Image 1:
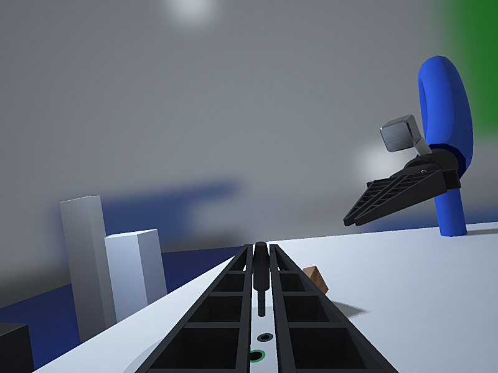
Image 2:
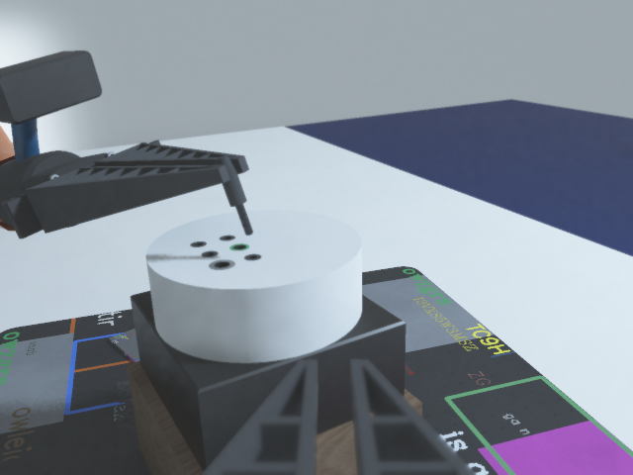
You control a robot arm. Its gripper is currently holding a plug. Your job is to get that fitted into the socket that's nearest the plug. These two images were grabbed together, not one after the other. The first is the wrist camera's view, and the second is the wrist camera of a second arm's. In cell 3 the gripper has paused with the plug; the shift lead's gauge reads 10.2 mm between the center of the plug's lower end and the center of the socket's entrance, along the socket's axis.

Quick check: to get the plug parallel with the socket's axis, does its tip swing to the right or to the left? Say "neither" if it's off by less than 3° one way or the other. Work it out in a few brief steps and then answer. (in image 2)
Tip at [249, 234]
30 mm back along its center line: [225, 166]
If it were straight, that would be at [244, 164]
The difference has a component of 19.7 px to the left
At about 2.52 px/mm, that's 19.7 / 2.52 = 7.8 mm
Its back end leans asin(7.8 / 30) = 15° that way, so its tip points to the right
=> Left
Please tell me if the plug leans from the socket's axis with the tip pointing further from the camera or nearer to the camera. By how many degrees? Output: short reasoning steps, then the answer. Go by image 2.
If it were straight, the plug would be seen about 70° from end-on
It's seen about 74° from end-on
Its back end leans 74 - 70 = 4° further from the camera, so its tip points nearer to the camera
=> Nearer, 4°
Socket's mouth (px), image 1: [265, 337]
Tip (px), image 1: [261, 315]
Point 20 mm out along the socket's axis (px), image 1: [257, 292]
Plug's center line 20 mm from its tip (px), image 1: [261, 274]
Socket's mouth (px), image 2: [252, 257]
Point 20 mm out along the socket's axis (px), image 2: [249, 212]
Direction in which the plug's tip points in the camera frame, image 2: [0.30, 0.90, 0.31]
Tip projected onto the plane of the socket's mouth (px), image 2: [251, 257]
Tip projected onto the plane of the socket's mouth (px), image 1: [265, 338]
